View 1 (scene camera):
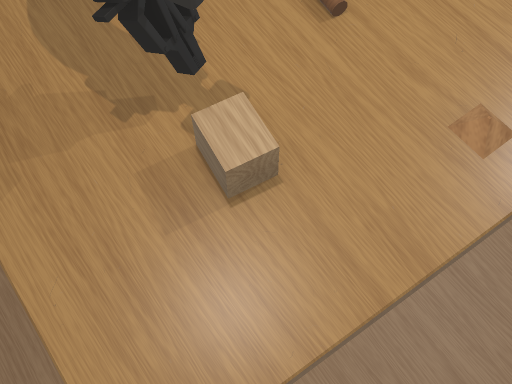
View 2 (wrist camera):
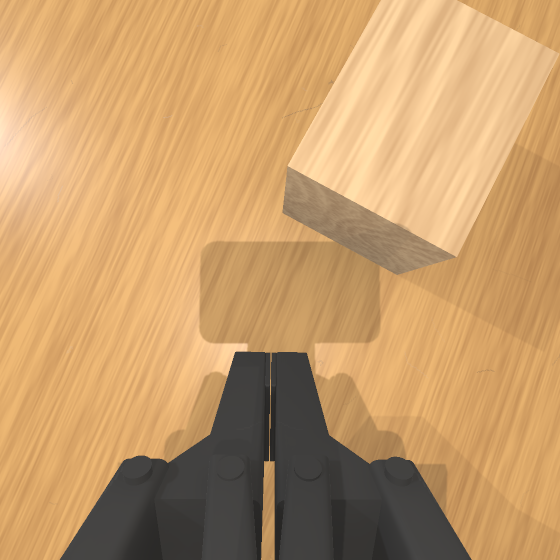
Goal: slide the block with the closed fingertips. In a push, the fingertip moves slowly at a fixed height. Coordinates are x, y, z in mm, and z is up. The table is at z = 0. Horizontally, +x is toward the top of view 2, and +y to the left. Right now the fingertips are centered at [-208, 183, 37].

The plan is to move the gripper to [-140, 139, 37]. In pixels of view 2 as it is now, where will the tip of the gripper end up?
[421, 151]

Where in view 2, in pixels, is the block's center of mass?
[397, 146]

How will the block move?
It slides, and turns counterclockwise by about 20° (seen from above).
